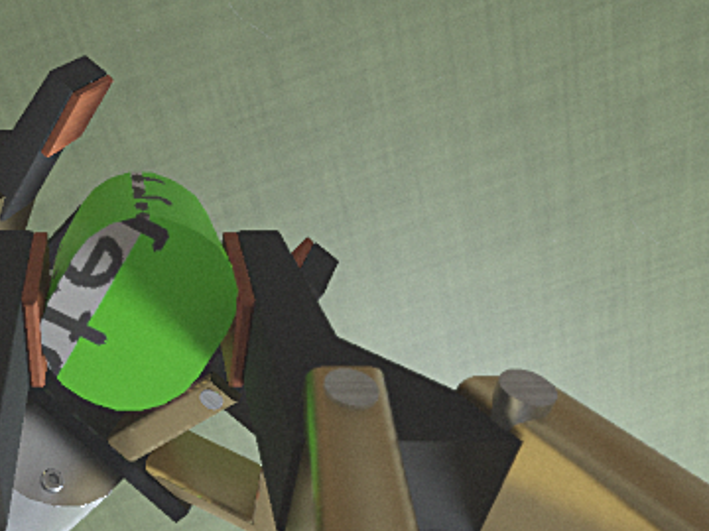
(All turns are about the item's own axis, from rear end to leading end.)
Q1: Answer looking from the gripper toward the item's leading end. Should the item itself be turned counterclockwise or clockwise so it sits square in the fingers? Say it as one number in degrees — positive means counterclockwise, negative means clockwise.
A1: 29
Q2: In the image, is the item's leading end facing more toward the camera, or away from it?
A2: Away
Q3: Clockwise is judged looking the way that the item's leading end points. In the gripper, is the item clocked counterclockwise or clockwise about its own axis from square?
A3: Clockwise
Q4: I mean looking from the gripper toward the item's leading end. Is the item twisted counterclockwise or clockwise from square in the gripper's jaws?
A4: Clockwise
